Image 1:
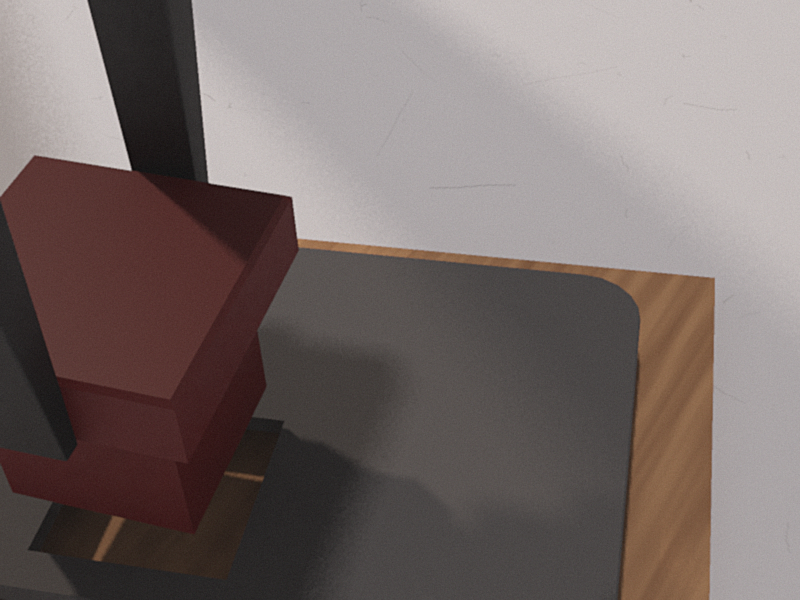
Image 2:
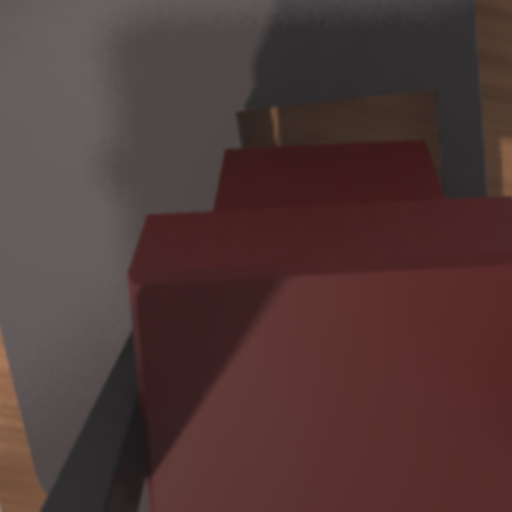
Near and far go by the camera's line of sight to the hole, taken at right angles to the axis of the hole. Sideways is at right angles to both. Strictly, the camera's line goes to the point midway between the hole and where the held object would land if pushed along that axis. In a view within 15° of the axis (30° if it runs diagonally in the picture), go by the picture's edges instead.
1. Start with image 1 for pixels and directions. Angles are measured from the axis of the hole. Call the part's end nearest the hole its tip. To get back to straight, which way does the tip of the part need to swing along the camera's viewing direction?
Toward the camera
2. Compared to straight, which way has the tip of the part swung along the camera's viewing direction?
Away from the camera
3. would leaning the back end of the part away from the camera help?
yes
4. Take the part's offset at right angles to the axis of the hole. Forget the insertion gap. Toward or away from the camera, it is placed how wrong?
Too far away from the camera
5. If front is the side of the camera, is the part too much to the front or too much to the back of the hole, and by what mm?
Too much to the back, 5.4 mm.
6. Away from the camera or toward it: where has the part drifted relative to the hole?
Away from it
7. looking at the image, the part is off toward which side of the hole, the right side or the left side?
the left side
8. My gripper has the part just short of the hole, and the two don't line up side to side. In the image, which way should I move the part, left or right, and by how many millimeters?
Right, 0.8 mm
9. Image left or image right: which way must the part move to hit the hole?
Image right
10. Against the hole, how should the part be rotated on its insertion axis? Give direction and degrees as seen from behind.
Anticlockwise 4.7°
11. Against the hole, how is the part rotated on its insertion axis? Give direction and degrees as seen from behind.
Clockwise 4.7°
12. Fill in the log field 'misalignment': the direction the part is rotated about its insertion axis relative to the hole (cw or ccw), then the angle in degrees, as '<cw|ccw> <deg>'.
cw 4.7
